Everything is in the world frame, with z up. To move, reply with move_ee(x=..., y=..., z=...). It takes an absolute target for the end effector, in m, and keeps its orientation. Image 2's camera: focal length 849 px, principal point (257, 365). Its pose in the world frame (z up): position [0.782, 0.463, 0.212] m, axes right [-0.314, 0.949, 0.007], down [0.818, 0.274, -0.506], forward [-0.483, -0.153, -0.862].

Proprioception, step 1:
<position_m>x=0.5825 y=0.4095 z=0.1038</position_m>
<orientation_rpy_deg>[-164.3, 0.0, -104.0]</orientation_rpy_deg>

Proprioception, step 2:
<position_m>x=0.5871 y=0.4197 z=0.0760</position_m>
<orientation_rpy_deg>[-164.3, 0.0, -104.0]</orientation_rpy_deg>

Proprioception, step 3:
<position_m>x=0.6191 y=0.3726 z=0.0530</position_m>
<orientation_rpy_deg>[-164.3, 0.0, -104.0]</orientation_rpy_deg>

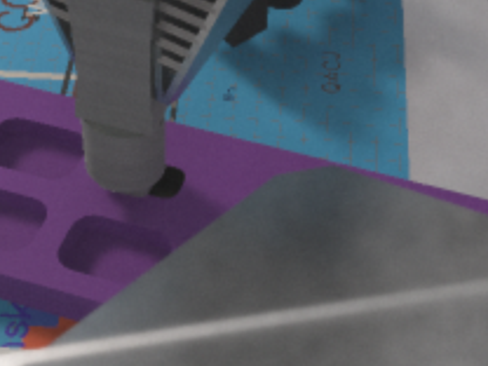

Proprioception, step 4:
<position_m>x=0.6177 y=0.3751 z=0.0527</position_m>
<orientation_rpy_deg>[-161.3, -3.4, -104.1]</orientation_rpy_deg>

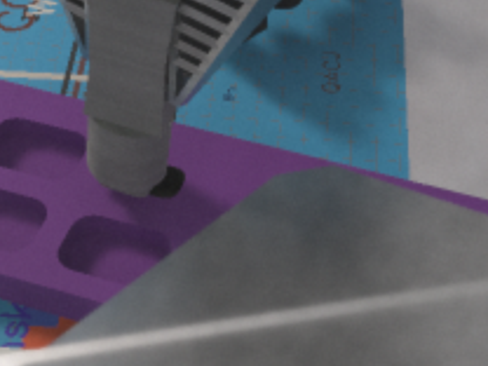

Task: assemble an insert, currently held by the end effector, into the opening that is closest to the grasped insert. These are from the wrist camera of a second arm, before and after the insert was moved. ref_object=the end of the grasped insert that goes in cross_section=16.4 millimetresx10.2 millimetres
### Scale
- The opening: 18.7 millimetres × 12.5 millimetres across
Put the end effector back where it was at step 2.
move_ee(x=0.5871, y=0.4197, z=0.0760)

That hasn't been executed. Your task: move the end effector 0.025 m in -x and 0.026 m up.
move_ee(x=0.5927, y=0.3751, z=0.0787)
